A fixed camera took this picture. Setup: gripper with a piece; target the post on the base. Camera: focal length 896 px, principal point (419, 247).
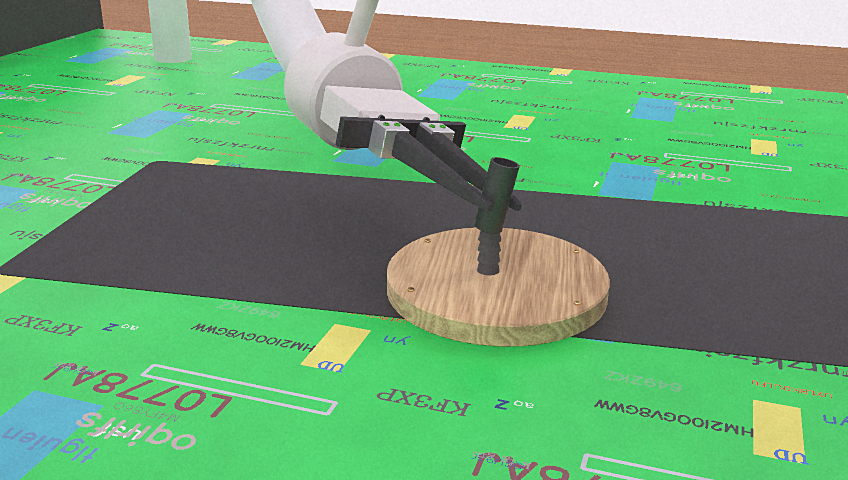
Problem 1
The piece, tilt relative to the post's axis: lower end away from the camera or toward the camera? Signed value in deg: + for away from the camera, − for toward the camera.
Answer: -2
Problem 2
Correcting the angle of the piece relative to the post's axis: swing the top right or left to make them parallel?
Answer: left
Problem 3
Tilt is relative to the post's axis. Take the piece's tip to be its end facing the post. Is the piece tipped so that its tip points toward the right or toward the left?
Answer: Its tip points toward the left.
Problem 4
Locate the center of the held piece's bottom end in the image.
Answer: (488, 227)
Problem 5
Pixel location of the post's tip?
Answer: (490, 229)
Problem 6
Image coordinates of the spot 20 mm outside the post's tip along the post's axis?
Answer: (491, 196)
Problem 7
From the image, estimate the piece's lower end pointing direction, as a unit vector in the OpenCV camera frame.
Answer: [-0.21, 0.90, 0.39]
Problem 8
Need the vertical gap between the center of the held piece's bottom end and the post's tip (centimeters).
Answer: 0.17
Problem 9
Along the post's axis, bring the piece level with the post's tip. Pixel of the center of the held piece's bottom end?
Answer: (487, 230)
